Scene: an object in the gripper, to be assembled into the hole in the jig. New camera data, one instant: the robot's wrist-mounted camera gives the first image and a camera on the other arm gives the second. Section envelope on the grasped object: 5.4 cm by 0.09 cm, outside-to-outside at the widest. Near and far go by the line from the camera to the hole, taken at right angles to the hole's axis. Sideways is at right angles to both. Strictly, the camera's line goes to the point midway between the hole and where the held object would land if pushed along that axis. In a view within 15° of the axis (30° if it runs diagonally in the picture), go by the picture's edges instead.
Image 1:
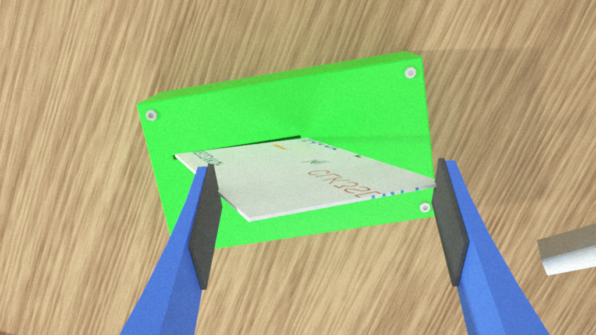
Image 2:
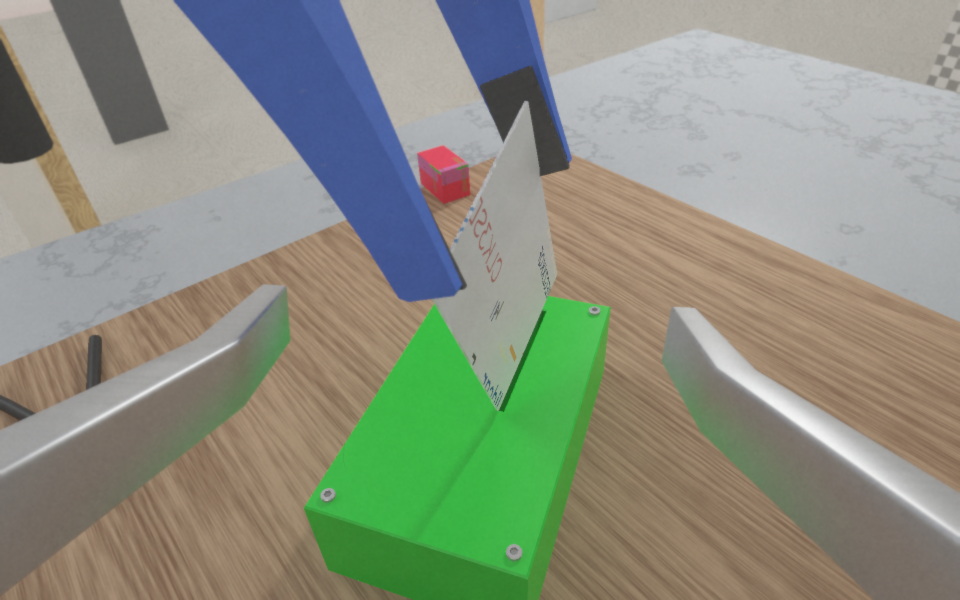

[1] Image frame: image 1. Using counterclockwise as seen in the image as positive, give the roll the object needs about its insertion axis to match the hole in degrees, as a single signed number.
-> 7

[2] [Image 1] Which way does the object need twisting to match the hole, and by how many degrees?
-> Counterclockwise, 7°

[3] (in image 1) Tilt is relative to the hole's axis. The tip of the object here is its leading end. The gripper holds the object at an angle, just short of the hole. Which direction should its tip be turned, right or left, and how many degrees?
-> Right, 20 degrees

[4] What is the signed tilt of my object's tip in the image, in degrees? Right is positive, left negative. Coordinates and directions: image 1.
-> -20°

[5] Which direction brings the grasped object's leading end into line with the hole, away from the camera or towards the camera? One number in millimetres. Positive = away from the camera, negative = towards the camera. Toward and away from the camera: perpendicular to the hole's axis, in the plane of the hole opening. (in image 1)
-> 6

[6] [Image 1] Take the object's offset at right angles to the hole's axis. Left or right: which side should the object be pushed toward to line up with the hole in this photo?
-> left

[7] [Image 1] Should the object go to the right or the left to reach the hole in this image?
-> The left

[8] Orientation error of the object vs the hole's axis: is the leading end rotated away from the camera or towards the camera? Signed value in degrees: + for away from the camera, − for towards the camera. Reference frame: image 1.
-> 17

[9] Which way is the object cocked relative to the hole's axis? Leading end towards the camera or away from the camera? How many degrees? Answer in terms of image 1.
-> 17° away

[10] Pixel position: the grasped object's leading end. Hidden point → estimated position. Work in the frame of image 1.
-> (244, 146)

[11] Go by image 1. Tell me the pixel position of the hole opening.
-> (236, 147)

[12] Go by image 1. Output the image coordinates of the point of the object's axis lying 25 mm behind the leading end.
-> (266, 157)

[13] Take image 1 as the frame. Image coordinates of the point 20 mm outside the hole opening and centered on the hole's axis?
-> (229, 160)

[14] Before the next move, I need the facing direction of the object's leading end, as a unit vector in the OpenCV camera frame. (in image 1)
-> [-0.41, -0.18, 0.89]

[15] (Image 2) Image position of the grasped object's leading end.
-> (528, 339)

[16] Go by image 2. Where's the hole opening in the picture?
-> (524, 355)

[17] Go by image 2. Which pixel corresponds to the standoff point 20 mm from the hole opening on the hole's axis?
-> (524, 314)

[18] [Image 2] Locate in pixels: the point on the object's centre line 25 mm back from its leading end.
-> (518, 308)

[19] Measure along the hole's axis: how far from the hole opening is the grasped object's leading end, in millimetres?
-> 14 mm

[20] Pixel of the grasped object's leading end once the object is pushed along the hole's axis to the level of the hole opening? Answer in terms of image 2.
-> (527, 368)

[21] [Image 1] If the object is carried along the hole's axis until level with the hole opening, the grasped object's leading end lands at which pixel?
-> (248, 138)
